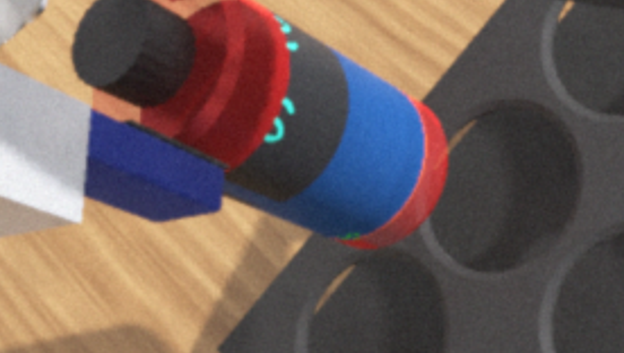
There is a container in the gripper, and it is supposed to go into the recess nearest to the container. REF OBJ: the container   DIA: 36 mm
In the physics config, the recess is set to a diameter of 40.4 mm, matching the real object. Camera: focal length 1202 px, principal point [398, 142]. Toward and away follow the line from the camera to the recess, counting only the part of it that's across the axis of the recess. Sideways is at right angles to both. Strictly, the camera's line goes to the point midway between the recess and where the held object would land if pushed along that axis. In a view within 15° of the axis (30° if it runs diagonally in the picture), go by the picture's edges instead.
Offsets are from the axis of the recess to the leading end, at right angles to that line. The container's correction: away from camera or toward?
Toward the camera.
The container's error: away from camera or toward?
Away from the camera.
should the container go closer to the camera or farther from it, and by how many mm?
closer to the camera, 13.6 mm
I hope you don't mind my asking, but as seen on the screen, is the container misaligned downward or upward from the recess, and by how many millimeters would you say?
Downward, 9.3 mm
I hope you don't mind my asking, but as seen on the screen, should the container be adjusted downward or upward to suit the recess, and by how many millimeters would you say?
Upward, 9.3 mm
